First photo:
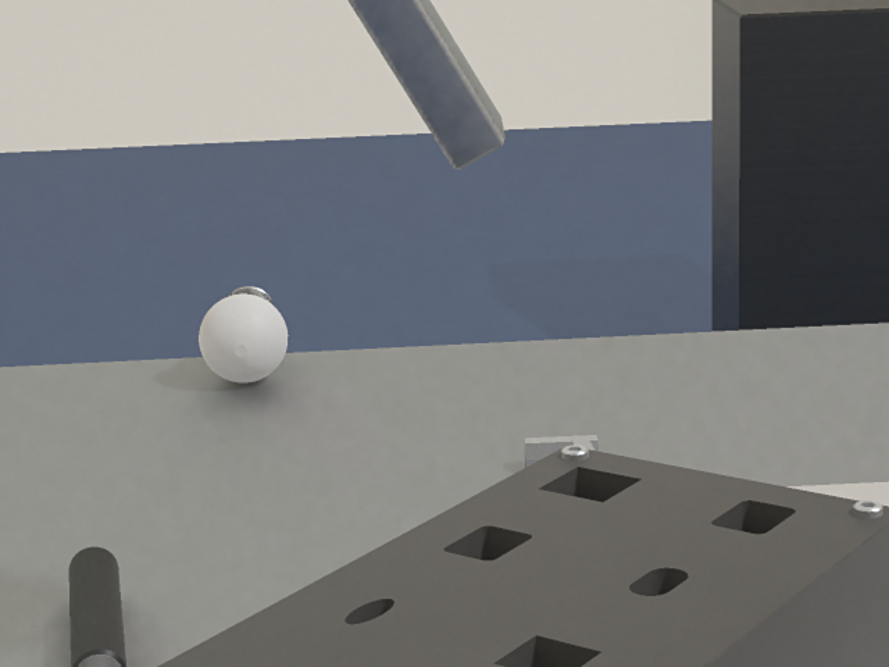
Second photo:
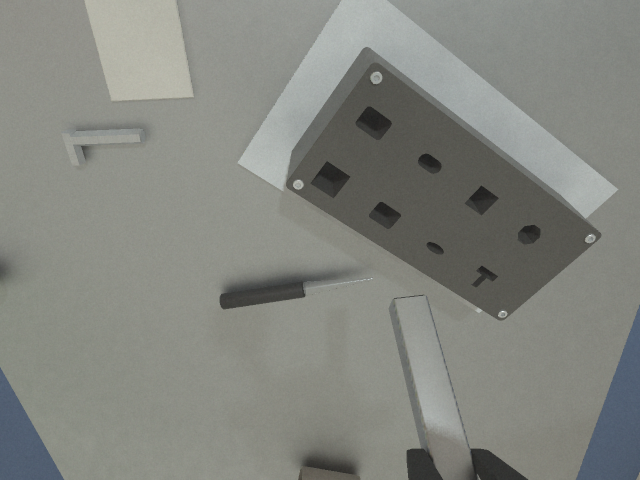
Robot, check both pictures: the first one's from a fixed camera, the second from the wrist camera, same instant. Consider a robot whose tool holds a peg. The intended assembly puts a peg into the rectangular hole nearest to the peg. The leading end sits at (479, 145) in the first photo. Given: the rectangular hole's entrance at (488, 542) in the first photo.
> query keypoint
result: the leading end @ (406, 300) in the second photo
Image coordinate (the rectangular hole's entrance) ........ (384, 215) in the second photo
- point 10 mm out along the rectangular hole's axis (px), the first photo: (486, 491)
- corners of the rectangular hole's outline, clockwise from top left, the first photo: (439, 550), (485, 524), (535, 535), (490, 562)
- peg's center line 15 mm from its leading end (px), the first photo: (435, 73)
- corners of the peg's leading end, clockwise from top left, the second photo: (393, 298), (424, 294), (419, 303), (389, 307)
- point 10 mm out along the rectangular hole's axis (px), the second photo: (387, 224)
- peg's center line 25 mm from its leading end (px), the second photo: (423, 364)
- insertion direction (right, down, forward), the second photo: [0.01, -0.50, 0.87]
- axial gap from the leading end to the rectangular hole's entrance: 74 mm
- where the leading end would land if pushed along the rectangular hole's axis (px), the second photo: (385, 214)
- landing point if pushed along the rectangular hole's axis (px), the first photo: (492, 542)

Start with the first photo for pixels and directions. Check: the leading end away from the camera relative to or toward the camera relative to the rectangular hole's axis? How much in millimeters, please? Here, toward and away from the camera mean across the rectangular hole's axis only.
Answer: 0 mm

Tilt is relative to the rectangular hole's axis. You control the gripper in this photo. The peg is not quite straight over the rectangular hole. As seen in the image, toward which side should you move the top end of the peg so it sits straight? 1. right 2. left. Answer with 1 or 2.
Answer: 1

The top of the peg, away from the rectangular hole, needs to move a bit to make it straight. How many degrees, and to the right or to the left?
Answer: 29° to the right

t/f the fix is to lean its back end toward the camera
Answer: false

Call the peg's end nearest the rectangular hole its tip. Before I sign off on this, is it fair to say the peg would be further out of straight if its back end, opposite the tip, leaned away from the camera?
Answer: No

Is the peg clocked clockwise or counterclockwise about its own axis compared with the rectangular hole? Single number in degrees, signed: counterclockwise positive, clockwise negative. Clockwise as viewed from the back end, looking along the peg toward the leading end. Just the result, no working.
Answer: +35

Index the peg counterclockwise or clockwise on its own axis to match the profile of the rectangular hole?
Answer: clockwise

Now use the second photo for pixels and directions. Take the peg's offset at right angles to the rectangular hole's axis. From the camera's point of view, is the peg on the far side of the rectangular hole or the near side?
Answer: The near side

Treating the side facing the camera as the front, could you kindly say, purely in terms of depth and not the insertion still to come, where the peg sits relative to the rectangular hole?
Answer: In front of it
